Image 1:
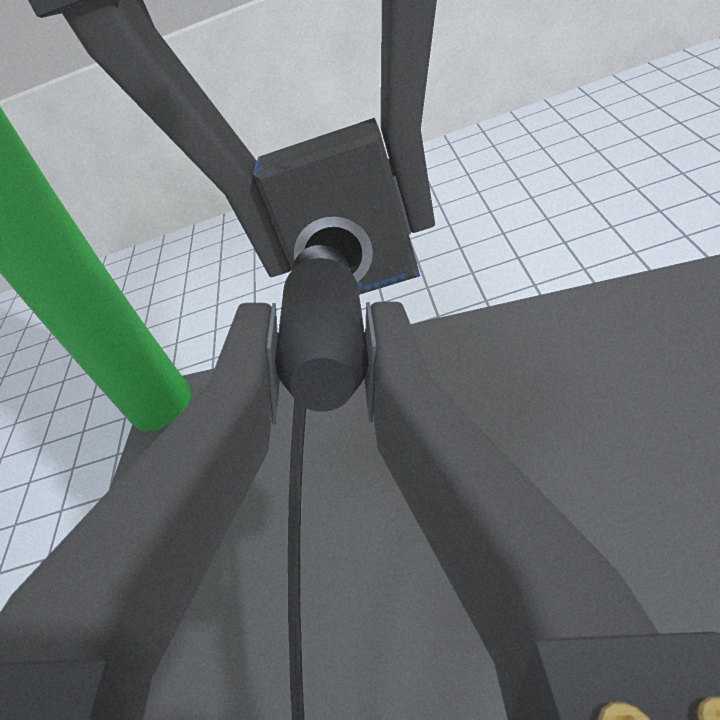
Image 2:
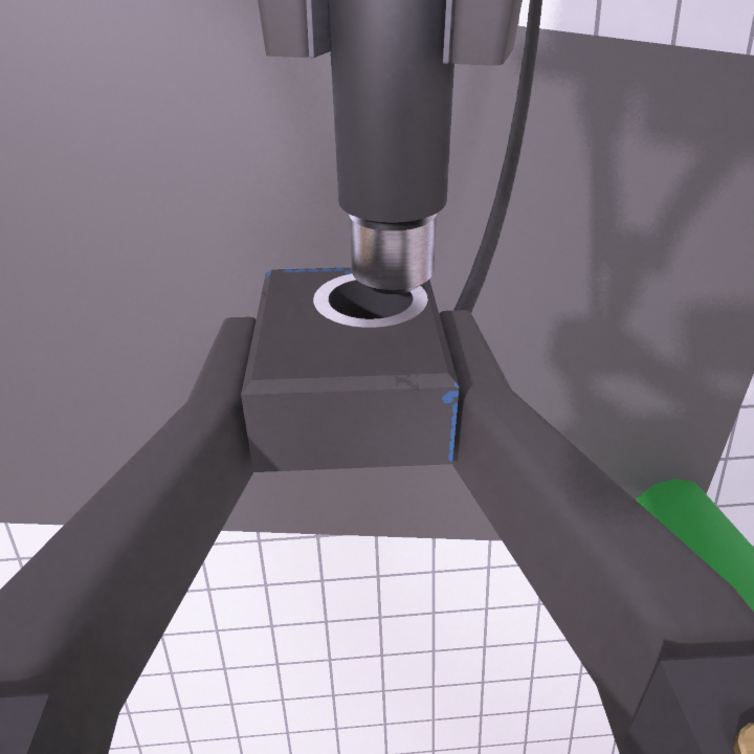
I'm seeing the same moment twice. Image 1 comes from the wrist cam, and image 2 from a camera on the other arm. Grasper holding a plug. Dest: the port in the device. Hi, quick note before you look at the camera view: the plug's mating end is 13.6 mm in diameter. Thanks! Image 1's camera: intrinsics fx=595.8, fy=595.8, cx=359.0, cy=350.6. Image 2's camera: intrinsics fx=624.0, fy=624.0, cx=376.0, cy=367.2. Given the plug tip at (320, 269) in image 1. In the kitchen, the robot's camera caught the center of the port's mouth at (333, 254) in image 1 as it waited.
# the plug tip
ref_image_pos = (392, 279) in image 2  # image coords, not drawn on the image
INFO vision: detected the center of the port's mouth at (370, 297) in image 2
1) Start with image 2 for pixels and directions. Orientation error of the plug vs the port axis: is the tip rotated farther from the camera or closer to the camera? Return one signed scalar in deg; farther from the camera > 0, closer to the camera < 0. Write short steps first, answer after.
If it were straight, the plug would be seen about 63° from end-on
It's seen about 61° from end-on
Its tail end leans 63 - 61 = 2° closer to the camera, so its tip points farther from the camera
Answer: 2
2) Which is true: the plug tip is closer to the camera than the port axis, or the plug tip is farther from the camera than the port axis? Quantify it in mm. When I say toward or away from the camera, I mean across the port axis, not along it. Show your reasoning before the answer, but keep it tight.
Image 2: tip at (392, 279), port at (370, 297)
Image 1: tip at (320, 269), port at (333, 254)
Let g be the gap along the axis, d the offset away from image 2's camera, and s the offset to the right in image 2
s ≈ 3.7 mm
In image 2 it looks 2.9 mm out along the axis: 0.88 g + 0.48 d - 0.01 s = 2.9
In image 1 it looks 3.3 mm out along the axis: 0.4 g + 0.9 d + 0.19 s = 3.3
Solving: g = 2.3 mm, d = 1.9 mm
Answer: Farther, 1.9 mm
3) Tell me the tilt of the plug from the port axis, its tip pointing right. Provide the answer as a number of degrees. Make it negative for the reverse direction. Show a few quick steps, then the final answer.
Tip at (392, 279)
30 mm back along its center line: (392, 88)
If it were straight, that would be at (394, 86)
The difference has a component of 2.3 px left
At about 7.19 px/mm, that's 2.3 / 7.19 = 0.3 mm
Its tail end leans asin(0.3 / 30) = 1° that way, so its tip points right
Answer: 1
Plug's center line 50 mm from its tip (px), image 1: (322, 383)
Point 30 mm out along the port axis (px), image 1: (336, 315)
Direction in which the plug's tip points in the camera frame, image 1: [-0.06, -0.50, 0.86]
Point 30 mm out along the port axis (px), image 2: (368, 108)
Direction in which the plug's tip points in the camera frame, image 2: [0.02, 0.80, 0.60]
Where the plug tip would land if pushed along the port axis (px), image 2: (392, 292)
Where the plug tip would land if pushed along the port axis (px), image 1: (320, 264)
